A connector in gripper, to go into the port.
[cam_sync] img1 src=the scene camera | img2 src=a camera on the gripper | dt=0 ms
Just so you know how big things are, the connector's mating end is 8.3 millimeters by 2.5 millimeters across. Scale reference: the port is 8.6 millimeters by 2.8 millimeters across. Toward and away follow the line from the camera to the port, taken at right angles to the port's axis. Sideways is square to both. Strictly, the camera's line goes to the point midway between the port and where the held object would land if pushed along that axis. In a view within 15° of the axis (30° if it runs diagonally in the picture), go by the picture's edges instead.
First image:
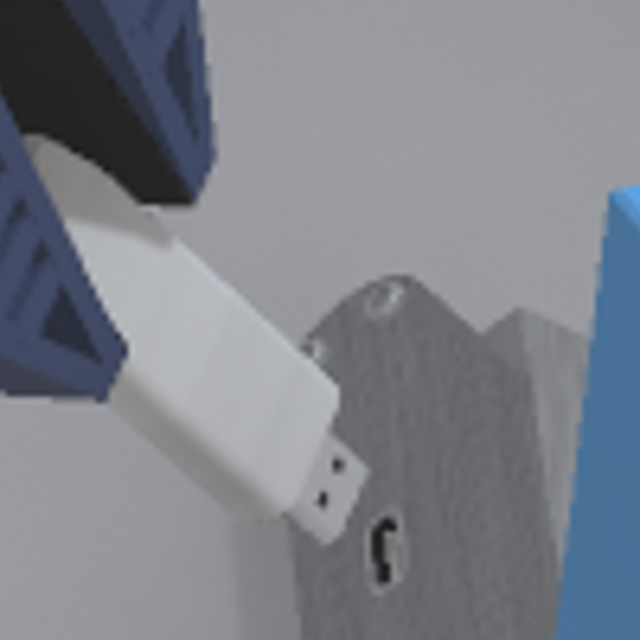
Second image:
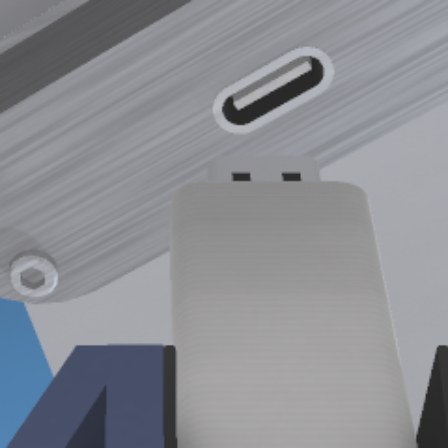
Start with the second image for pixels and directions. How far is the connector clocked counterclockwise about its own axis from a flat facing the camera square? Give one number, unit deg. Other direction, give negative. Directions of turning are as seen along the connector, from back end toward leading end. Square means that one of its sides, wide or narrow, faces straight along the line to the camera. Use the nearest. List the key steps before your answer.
Across its leading end, its midline runs from (208, 168) to (318, 168)
Square to the camera, that would run from (208, 174) to (318, 162)
So it's rolled about 7° clockwise
Answer: -7
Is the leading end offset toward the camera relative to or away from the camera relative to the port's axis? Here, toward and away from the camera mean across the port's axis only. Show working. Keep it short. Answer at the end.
The second image: leading end at (263, 168), port at (272, 90)
The first image: leading end at (345, 506), port at (385, 551)
Let g be the gap along the axis, d the offset away from the second image's camera, and s the offset to the right in the second image
s ≈ -1.3 mm
In the second image it looks 5.6 mm out along the axis: 0.45 g + 0.89 d + 0.01 s = 5.6
In the first image it looks 4.9 mm out along the axis: 0.86 g - 0.4 d + 0.33 s = 4.9
Solving: g = 7.4 mm, d = 2.6 mm
Answer: Away
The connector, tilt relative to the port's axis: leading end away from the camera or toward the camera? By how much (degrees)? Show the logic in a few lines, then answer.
If it were straight, the connector would be seen about 29° from end-on
It's seen about 31° from end-on
Its back end leans 31 - 29 = 2° away from the camera, so its leading end points toward the camera
Answer: Toward, 2°
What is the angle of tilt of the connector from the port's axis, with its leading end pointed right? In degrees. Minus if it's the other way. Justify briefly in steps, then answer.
Leading end at (263, 168)
30 mm back along its center line: (289, 421)
If it were straight, that would be at (284, 412)
The difference has a component of 4.4 px right
At about 16.62 px/mm, that's 4.4 / 16.62 = 0.3 mm
Its back end leans asin(0.3 / 30) = 1° that way, so its leading end points left
Answer: -1
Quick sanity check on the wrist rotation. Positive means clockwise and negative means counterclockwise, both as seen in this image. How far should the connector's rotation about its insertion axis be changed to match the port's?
-33°
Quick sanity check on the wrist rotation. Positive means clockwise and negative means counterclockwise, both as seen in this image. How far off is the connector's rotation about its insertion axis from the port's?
33°
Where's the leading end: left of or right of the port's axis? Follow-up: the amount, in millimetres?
Left, 1.3 mm
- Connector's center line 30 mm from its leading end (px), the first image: (112, 295)
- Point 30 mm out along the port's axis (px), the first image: (148, 347)
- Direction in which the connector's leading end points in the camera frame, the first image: [0.65, 0.56, 0.52]
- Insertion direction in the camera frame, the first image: [0.67, 0.55, 0.51]
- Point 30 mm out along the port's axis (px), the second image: (295, 307)
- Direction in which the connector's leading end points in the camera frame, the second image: [0.00, -0.59, 0.81]
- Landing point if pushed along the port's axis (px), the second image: (259, 121)
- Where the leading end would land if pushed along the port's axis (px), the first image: (403, 556)
